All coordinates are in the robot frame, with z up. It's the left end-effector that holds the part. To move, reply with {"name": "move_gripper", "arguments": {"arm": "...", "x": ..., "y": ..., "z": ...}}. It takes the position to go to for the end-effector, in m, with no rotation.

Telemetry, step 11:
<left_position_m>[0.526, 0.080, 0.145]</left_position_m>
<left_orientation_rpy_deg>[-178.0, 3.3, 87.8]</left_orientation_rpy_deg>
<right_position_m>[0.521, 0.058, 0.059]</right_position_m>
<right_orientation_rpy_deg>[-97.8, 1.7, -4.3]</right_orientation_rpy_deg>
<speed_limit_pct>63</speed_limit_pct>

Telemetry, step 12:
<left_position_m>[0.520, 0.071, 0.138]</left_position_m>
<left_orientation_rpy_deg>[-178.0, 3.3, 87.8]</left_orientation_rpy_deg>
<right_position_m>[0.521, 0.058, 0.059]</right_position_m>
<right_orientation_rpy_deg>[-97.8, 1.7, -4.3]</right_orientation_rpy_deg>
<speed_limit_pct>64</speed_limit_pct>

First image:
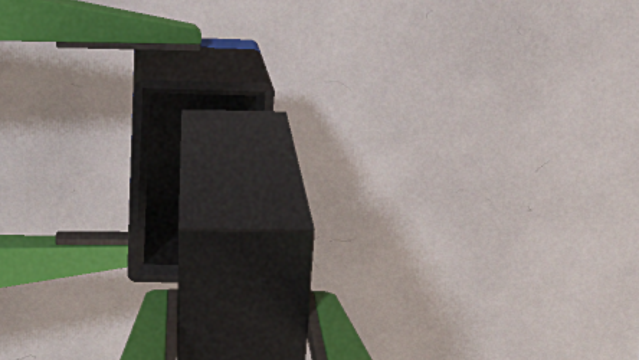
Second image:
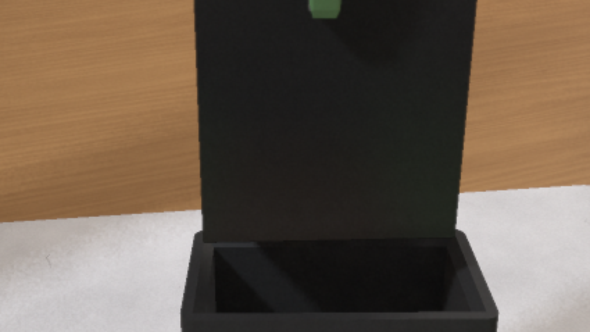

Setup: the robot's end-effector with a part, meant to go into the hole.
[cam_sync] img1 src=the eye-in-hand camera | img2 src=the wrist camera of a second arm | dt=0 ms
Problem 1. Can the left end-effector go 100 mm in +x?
{"name": "move_gripper", "arguments": {"arm": "left", "x": 0.620, "y": 0.071, "z": 0.138}}
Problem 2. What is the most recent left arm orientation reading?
[-178.0, 3.3, 87.8]
